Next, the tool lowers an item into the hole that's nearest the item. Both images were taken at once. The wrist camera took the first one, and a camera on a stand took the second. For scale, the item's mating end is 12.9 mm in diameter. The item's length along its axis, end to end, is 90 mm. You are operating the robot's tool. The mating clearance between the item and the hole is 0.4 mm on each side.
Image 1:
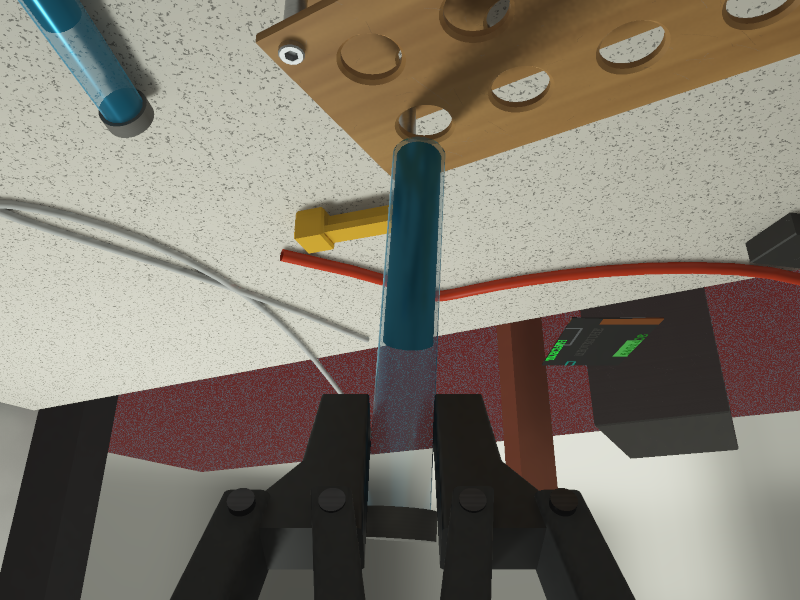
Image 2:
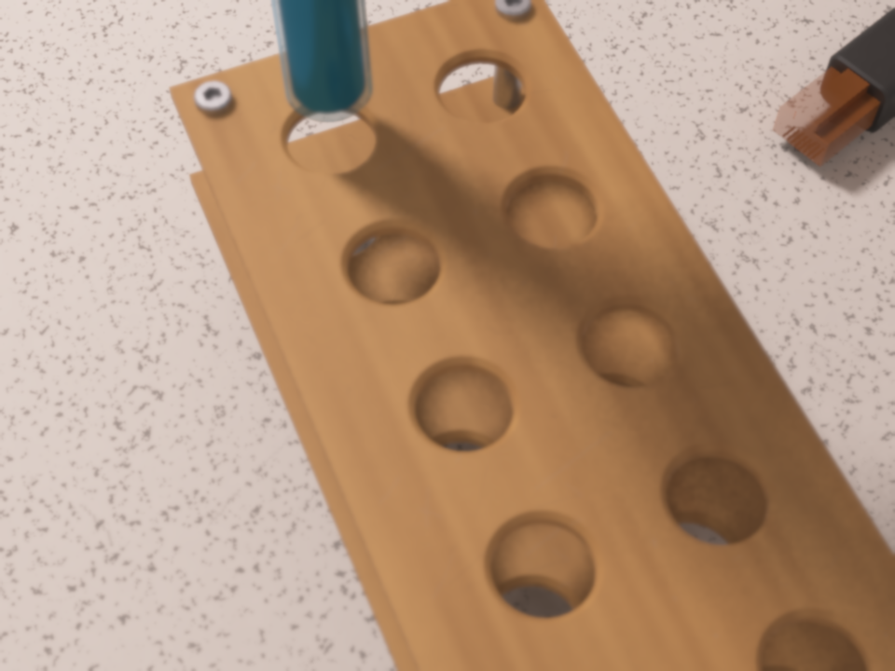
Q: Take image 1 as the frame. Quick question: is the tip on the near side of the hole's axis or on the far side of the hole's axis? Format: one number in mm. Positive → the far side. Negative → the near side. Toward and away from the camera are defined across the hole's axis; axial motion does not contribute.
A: -0.1
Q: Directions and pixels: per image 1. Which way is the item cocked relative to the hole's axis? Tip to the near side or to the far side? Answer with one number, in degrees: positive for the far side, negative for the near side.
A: -2
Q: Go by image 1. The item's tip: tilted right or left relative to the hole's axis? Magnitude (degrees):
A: Right, 3 degrees
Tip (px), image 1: (419, 151)
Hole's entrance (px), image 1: (425, 125)
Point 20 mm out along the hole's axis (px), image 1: (426, 193)
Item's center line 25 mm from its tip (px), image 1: (414, 241)
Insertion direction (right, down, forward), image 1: [0.00, -0.91, 0.41]
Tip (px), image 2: (329, 93)
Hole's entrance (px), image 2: (331, 135)
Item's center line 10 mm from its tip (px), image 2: (323, 43)
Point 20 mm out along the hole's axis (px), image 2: (322, 44)
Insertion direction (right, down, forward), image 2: [-0.01, 0.52, 0.85]
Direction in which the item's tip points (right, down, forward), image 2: [0.02, 0.57, 0.82]
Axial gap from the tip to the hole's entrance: 7.8 mm
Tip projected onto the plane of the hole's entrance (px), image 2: (332, 127)
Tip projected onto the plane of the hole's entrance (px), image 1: (419, 125)
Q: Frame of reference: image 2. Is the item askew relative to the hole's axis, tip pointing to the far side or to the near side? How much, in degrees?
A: Near side, 4 degrees
